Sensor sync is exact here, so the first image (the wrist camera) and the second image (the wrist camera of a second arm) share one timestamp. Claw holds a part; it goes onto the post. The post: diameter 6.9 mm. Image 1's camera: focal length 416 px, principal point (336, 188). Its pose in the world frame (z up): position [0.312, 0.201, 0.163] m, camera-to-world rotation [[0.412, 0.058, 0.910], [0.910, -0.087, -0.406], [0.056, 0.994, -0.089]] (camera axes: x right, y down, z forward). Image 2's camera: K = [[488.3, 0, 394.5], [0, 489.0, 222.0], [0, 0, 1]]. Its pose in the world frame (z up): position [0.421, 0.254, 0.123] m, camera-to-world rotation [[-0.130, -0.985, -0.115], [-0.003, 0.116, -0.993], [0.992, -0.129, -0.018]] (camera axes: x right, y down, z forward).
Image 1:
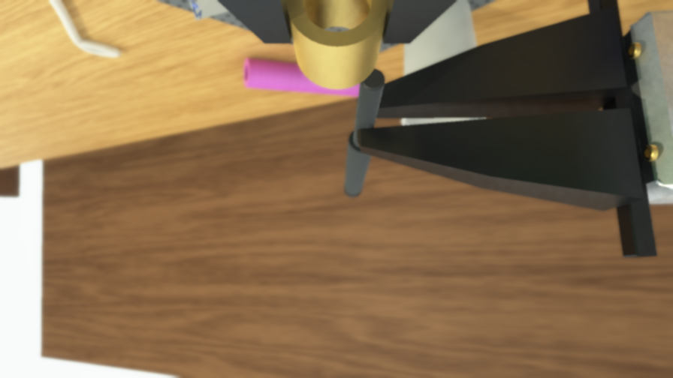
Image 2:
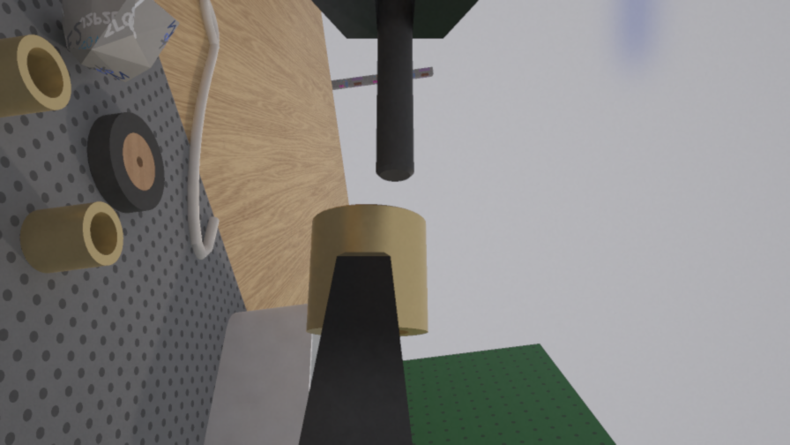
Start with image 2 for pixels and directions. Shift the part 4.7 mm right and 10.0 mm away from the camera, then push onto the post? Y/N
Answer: No. That move goes the wrong way. Shift the part 4.7 mm right and 10.0 mm towards the camera. Then push it straight on.
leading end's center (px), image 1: (337, 51)
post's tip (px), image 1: (372, 78)
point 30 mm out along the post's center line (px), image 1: (385, 10)
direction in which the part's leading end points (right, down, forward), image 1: [0.00, 0.20, 0.98]
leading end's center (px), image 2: (369, 222)
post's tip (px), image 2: (394, 175)
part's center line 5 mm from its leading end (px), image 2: (369, 247)
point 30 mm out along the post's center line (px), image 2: (394, 349)
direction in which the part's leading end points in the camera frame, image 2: [0.00, -0.95, 0.31]
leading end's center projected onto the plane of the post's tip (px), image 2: (369, 195)
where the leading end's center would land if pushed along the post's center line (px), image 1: (337, 62)
